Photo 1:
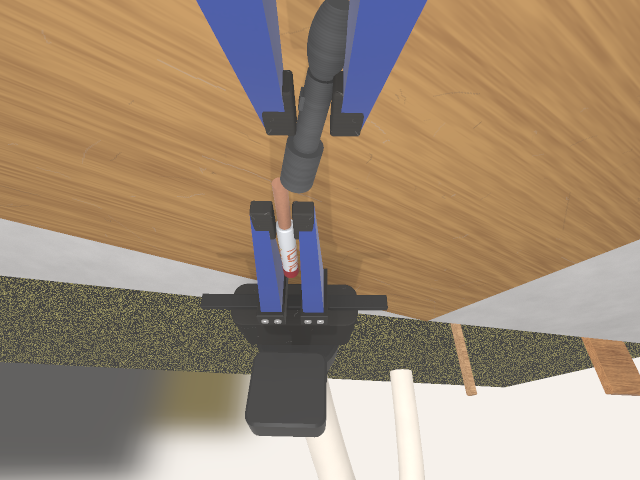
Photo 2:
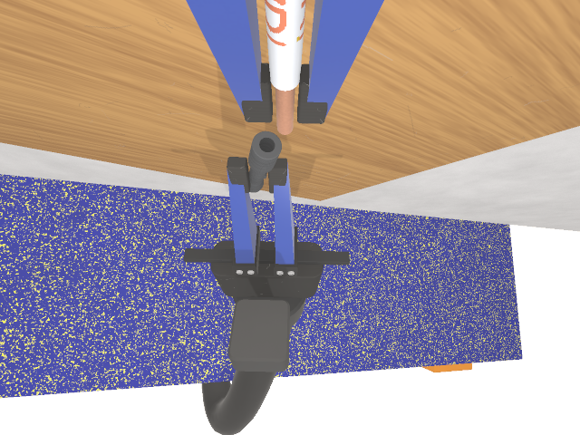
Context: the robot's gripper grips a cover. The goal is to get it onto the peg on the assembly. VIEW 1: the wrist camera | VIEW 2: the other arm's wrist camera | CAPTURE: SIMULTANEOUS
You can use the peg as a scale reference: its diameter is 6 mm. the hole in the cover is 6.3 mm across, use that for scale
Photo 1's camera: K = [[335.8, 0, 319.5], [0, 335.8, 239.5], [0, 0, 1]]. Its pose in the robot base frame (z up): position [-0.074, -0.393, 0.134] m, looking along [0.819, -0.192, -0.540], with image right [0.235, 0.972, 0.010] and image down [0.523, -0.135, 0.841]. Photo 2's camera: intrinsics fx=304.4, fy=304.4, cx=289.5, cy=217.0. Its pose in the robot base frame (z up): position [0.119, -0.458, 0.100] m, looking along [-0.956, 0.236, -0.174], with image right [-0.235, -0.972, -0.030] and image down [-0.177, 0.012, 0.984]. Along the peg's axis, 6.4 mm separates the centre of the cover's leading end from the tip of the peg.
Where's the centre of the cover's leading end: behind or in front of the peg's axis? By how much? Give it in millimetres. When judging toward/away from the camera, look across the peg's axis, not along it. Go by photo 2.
3.6 mm in front
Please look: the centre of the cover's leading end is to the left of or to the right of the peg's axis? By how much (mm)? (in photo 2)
7.3 mm left
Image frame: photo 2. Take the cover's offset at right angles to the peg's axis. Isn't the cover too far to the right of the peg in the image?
No
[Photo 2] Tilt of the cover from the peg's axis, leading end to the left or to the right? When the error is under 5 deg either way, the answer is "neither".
right
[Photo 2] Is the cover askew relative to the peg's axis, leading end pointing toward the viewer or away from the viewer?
toward
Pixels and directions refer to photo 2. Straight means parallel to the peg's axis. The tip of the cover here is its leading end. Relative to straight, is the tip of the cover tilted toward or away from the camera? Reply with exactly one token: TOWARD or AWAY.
TOWARD
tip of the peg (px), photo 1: (279, 183)
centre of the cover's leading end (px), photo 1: (296, 180)
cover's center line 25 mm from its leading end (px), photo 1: (310, 125)
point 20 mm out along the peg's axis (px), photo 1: (274, 143)
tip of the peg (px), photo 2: (285, 127)
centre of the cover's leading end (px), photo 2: (267, 144)
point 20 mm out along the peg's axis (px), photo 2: (285, 150)
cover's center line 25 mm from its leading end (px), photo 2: (259, 166)
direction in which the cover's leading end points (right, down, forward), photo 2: [0.22, -0.19, -0.96]
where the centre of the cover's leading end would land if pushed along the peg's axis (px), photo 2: (266, 137)
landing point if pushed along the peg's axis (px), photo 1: (297, 192)
